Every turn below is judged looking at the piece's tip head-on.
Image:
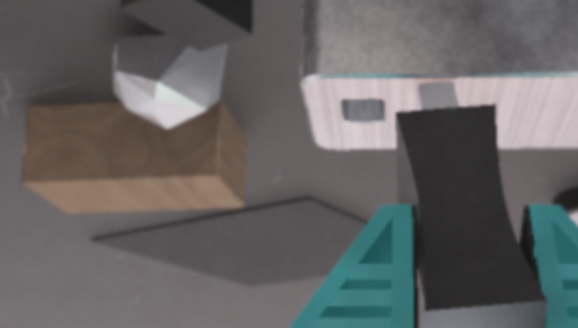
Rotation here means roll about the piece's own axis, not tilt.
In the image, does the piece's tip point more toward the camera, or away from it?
Away
